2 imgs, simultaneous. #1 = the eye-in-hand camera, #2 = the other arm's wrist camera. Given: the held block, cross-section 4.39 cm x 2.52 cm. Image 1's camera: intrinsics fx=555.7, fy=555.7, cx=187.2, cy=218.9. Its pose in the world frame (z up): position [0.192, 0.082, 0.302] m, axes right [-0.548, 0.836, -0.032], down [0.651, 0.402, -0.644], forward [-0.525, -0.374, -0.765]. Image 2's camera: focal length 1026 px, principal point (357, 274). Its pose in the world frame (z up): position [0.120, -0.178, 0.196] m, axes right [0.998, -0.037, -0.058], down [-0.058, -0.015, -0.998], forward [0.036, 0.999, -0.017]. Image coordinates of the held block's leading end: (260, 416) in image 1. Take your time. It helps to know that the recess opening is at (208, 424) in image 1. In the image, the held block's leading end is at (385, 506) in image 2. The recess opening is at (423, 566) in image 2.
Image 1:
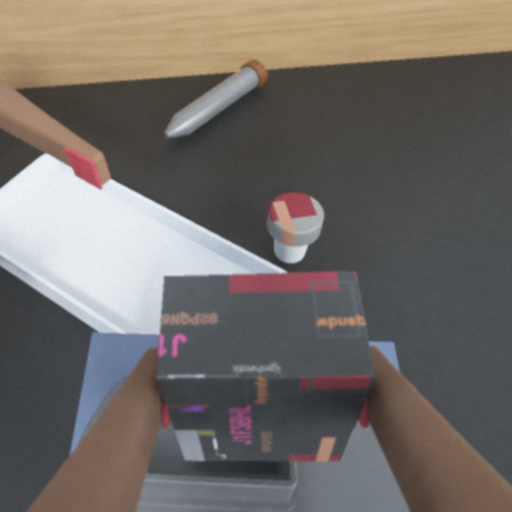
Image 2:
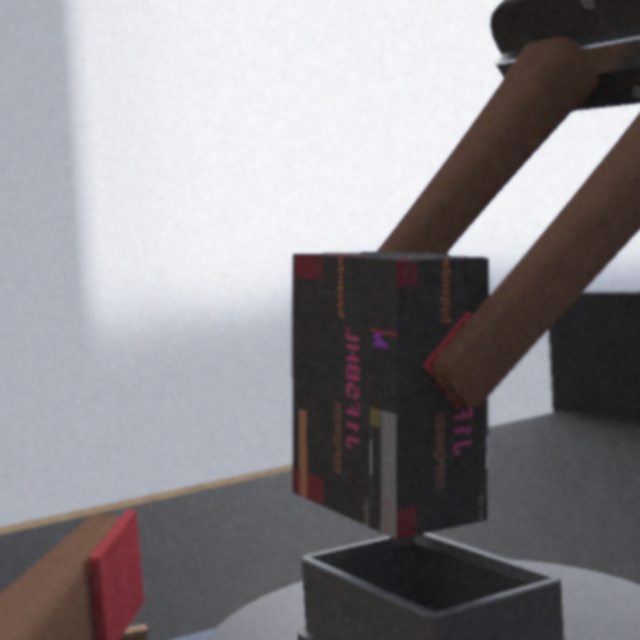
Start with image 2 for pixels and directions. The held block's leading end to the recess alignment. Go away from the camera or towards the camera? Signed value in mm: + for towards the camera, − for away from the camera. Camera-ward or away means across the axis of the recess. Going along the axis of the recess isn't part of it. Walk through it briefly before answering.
Image 2: lower end at (385, 506), recess at (423, 566)
Image 1: lower end at (260, 416), recess at (208, 424)
Let g be the gap along the axis, d the offset away from image 2's camera, and s the offset to the right in image 2
s ≈ -8.0 mm
In image 2 it looks 14.0 mm out along the axis: 0.96 g + 0.29 d + 0.01 s = 14.0
In image 1 it looks 15.4 mm across the axis (right is positive): 0.81 d - 0.59 s = 15.4
Solving: g = 10.7 mm, d = 13.2 mm
Answer: 13.2

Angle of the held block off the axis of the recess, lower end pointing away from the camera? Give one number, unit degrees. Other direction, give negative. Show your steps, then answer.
If it were straight, the held block would be seen about 76° from end-on
It's seen about 74° from end-on
Its top leans 76 - 74 = 2° towards the camera, so its lower end points away from the camera
Answer: 2

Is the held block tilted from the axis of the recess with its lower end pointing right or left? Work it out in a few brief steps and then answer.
Lower end at (385, 506)
50 mm back along its center line: (385, 294)
If it were straight, that would be at (373, 294)
The difference has a component of 12.6 px right
At about 4.29 px/mm, that's 12.6 / 4.29 = 2.9 mm
Its top leans asin(2.9 / 50) = 3° that way, so its lower end points left
Answer: Left

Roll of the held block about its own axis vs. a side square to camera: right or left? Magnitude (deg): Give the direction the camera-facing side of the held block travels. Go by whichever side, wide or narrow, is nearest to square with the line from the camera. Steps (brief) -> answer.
Across its lower end, its midline runs from (340, 514) to (428, 498)
Square to the camera, that would run from (331, 505) to (439, 506)
So it's rolled about 35° right
Answer: 35° right

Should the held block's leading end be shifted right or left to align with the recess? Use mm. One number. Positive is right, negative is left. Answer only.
8.0

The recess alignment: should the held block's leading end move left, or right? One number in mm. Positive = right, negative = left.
8.0

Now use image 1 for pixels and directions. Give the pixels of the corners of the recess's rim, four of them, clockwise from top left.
(141, 381), (279, 387), (283, 473), (131, 466)

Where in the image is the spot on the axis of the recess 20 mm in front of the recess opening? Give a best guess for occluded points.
(208, 399)

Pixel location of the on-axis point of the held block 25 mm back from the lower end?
(260, 384)

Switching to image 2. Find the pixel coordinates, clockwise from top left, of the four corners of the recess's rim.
(320, 556), (413, 534), (539, 577), (436, 607)

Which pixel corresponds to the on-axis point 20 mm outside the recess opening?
(418, 477)

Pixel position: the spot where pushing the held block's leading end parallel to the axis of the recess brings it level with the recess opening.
(387, 551)

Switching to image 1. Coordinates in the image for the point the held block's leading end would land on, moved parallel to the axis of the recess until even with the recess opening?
(257, 429)

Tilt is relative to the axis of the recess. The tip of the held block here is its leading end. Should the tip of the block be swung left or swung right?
It should be swung left.

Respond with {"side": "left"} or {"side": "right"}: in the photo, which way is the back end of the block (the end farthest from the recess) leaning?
{"side": "left"}
